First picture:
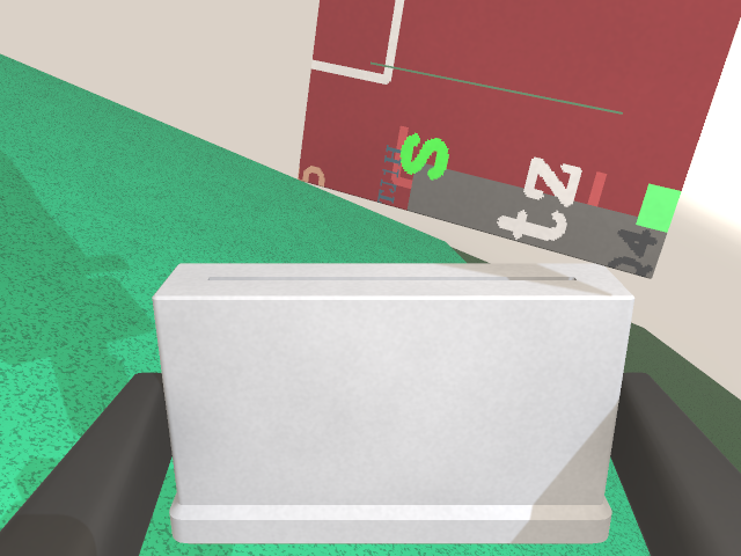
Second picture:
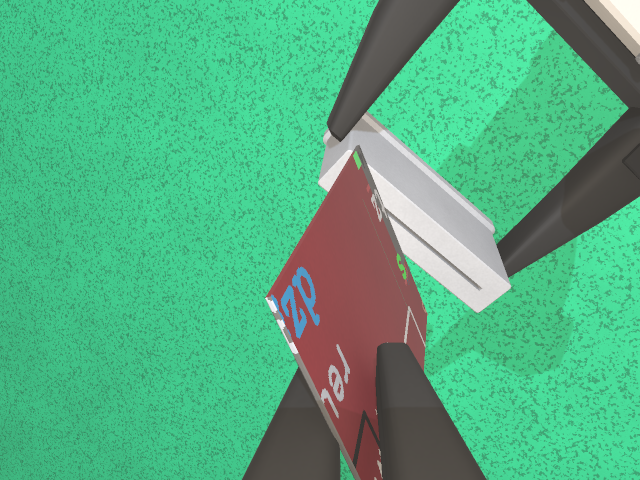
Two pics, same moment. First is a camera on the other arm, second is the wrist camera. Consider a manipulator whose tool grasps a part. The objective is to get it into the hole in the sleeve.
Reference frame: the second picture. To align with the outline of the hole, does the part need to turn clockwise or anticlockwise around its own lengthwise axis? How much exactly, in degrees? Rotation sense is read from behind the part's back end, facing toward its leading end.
Anticlockwise, 25 degrees

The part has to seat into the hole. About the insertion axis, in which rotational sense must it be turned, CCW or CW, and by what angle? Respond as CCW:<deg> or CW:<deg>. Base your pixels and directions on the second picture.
CCW:25
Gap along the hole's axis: 8.1 mm
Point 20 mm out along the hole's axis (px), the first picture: (393, 142)
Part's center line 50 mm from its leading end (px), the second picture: (372, 325)
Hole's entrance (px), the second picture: (418, 237)

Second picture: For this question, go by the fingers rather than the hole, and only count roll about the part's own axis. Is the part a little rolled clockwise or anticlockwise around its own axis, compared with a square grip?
Anticlockwise
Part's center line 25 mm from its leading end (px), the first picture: (497, 44)

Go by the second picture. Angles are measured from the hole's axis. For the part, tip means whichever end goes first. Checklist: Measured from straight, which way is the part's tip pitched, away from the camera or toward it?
The tip is pitched 7° away from the camera.
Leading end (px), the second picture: (393, 233)
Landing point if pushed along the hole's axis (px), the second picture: (392, 220)

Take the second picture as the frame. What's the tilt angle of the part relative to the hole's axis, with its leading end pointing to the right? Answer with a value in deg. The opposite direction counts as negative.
6

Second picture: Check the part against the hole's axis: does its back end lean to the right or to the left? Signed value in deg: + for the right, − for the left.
-6
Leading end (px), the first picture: (458, 224)
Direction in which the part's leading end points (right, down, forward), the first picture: [-0.16, 0.92, 0.36]
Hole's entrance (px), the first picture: (392, 278)
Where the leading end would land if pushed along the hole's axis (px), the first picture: (455, 276)

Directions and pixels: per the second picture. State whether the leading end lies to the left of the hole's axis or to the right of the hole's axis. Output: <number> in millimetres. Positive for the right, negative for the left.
-6.9

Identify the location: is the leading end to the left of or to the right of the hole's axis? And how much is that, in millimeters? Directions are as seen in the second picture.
Left, 6.9 mm

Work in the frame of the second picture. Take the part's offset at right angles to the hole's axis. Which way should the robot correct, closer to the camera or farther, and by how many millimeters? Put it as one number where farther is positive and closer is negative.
+6.6 mm

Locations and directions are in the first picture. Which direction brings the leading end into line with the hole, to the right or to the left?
Left

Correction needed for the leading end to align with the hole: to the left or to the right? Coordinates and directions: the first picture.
Left
